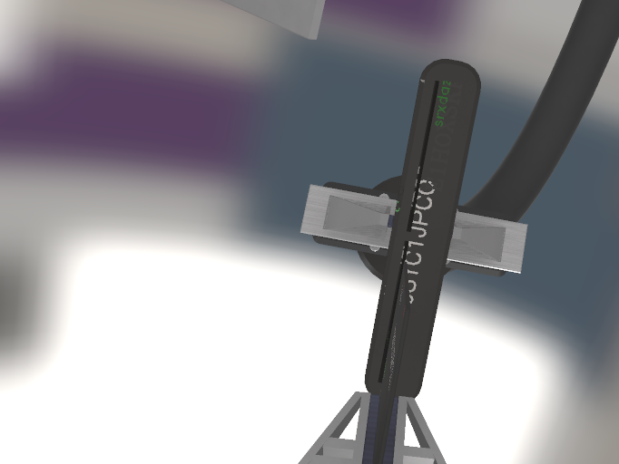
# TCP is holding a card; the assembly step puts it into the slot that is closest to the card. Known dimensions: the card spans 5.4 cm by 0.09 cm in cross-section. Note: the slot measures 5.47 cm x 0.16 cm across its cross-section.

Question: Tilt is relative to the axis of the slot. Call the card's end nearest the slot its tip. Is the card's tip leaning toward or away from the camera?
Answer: It's leaning away from the camera.
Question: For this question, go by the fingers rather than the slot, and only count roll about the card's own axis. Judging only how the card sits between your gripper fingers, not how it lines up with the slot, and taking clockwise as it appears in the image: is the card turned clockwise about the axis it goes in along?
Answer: Yes
